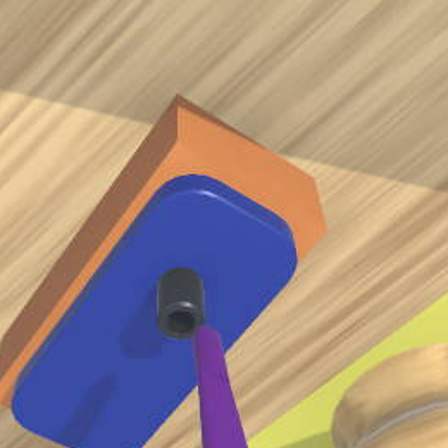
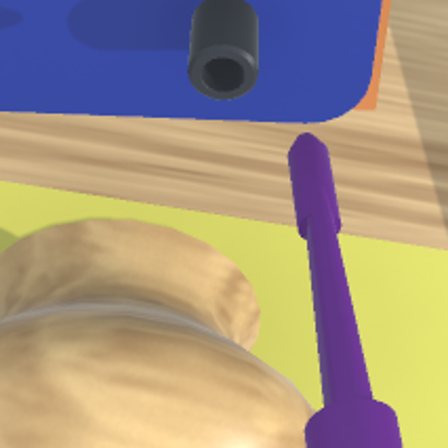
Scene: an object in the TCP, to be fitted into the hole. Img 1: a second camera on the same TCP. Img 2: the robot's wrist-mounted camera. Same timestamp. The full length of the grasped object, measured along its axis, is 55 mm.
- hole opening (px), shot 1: [180, 322]
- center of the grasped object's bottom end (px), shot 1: [204, 331]
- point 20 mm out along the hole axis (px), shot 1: [180, 421]
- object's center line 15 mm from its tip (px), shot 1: [218, 407]
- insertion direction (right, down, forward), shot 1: [-0.07, -0.55, 0.83]
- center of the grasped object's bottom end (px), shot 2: [305, 139]
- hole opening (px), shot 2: [223, 75]
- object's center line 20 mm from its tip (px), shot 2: [332, 309]
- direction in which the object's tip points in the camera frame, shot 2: [-0.15, -0.65, 0.74]
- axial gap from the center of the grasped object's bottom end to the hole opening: 11 mm
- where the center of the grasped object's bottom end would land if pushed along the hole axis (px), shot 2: [302, 67]
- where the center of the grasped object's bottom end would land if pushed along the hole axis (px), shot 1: [202, 281]
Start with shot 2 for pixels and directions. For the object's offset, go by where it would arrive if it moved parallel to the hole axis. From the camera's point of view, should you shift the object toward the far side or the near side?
The far side
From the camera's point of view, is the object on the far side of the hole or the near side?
The near side
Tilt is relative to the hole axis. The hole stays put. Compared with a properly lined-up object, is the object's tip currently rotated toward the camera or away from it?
The tip is rotated 3° toward the camera.
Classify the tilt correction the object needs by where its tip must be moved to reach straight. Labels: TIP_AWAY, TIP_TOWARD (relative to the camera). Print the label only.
TIP_AWAY
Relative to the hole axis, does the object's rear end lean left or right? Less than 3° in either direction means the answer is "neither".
right
